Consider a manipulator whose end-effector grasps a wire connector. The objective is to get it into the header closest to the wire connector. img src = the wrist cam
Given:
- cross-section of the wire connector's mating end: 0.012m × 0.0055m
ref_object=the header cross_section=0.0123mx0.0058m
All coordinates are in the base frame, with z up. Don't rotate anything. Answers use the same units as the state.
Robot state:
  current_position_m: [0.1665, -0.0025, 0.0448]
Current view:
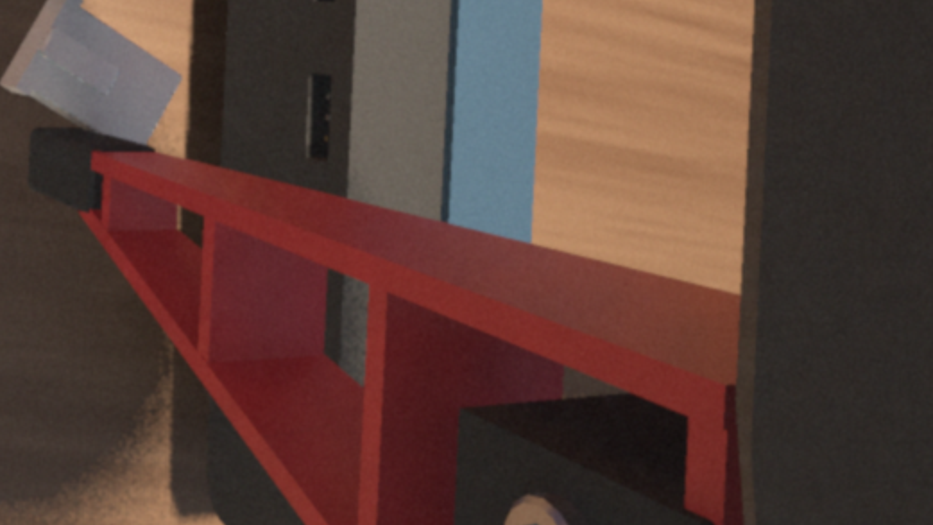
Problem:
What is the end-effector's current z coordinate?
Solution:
0.0448 m
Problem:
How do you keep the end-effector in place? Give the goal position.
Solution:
[0.1665, -0.0025, 0.0448]
